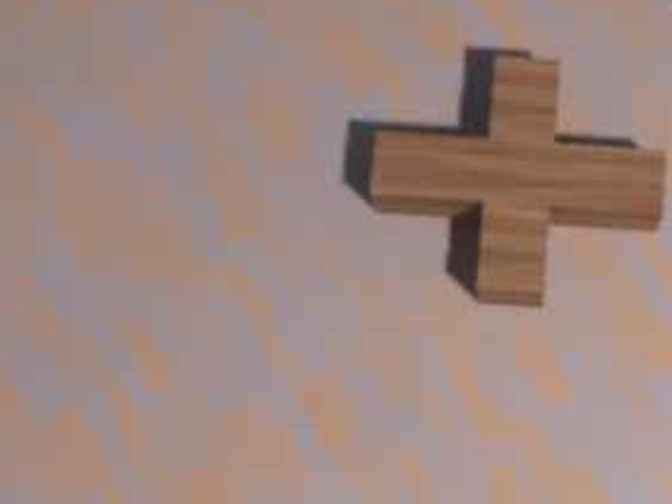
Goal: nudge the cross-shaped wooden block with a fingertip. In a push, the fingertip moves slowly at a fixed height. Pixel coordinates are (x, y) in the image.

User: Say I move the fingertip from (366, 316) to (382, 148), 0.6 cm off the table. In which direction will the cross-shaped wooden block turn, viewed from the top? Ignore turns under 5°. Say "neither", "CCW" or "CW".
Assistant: CW

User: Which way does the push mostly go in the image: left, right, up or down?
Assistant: up
